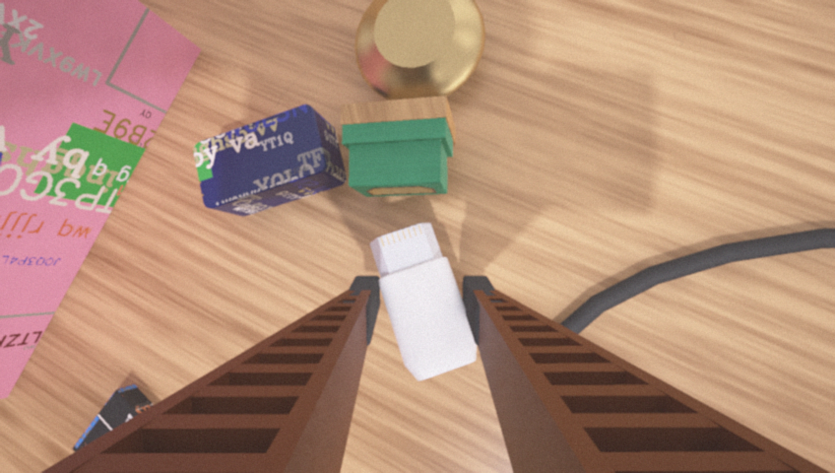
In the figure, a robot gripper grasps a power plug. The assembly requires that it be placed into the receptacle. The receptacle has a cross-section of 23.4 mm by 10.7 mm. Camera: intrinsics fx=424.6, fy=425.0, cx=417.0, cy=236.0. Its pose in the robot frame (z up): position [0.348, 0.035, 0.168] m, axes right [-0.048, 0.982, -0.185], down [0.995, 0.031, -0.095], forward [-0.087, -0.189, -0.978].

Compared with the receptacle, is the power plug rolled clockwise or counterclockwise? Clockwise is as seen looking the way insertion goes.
clockwise
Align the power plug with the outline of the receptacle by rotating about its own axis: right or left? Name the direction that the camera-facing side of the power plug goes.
left
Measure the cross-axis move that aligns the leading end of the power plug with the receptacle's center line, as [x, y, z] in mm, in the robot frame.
[0.0, 0.0, 0.1]
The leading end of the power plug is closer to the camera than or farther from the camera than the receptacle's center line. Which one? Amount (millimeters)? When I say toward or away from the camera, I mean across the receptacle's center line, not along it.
0.1 mm farther
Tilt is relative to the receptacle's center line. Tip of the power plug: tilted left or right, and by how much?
Left by 18°
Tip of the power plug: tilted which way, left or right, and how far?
18° to the left
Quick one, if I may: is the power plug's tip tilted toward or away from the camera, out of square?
Away
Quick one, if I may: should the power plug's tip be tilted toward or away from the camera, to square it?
Toward
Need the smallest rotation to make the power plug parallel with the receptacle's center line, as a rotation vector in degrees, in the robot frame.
[0, 5, -20]
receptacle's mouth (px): (400, 190)
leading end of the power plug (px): (400, 233)
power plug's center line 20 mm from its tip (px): (417, 285)
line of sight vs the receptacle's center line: 78 degrees
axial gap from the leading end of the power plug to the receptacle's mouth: 15.8 mm
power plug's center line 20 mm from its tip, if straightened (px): (400, 289)
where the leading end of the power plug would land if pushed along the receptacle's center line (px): (400, 190)
